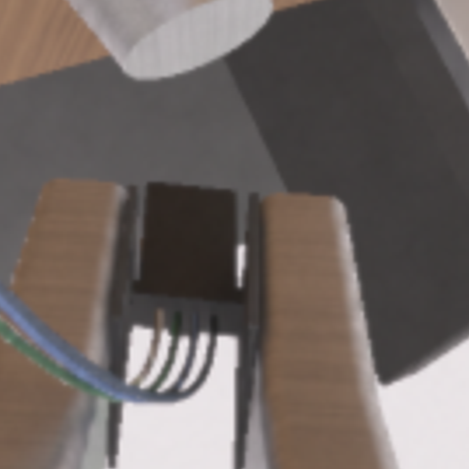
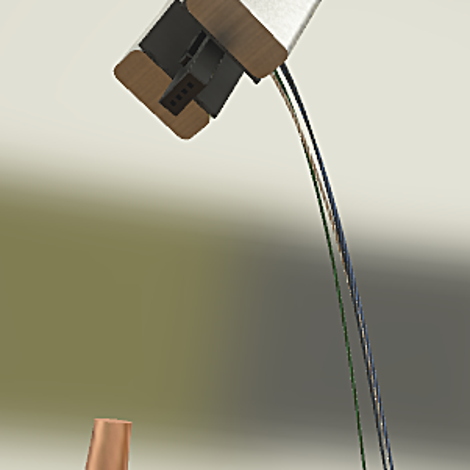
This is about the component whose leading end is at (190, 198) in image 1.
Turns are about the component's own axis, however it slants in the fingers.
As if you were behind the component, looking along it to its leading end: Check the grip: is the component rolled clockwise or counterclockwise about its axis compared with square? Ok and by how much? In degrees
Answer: Clockwise, 4 degrees

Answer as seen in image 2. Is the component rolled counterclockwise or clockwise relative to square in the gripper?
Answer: Counterclockwise

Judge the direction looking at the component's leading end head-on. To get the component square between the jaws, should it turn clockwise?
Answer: Yes
